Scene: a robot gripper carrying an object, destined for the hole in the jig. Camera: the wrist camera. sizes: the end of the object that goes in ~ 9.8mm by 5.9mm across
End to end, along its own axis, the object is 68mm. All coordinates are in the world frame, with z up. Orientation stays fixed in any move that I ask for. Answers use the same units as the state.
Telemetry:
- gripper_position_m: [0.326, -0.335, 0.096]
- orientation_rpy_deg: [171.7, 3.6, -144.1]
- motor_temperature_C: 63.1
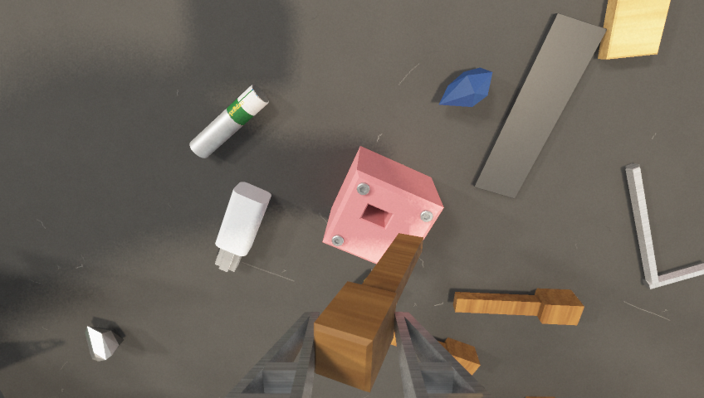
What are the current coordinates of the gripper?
[0.326, -0.335, 0.096]
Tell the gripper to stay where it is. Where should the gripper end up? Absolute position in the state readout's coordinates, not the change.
[0.326, -0.335, 0.096]
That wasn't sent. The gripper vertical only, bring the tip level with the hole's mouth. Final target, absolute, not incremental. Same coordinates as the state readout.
[0.326, -0.335, 0.085]
